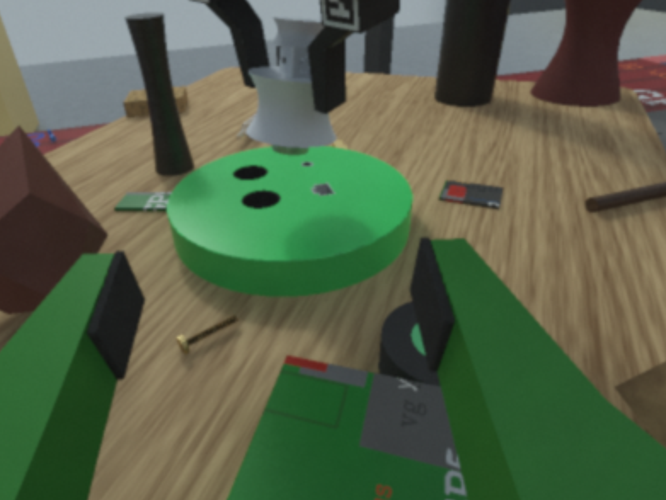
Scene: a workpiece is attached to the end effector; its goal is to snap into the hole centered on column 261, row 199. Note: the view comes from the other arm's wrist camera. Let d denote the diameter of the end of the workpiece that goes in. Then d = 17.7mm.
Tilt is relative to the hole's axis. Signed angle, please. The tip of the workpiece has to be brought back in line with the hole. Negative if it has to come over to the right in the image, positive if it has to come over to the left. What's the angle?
-7.6°
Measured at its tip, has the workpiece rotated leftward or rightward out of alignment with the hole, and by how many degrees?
Leftward, 7.6°
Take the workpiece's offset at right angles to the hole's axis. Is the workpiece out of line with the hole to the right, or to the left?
right
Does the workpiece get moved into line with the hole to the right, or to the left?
left
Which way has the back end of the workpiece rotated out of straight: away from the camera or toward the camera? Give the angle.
Away from the camera, 5.3°
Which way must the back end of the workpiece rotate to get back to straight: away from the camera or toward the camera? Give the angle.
Toward the camera, 5.3°
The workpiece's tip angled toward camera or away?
toward
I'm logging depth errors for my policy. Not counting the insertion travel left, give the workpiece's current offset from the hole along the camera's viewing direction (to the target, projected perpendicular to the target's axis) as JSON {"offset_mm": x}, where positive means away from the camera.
{"offset_mm": -6.5}
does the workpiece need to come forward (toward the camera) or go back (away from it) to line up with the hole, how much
back, 6.5 mm
